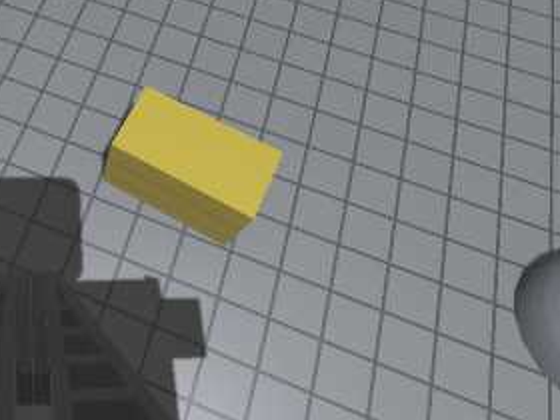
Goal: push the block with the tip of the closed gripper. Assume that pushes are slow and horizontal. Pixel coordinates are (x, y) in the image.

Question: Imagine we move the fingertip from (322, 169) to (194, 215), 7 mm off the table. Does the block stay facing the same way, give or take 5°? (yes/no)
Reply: no
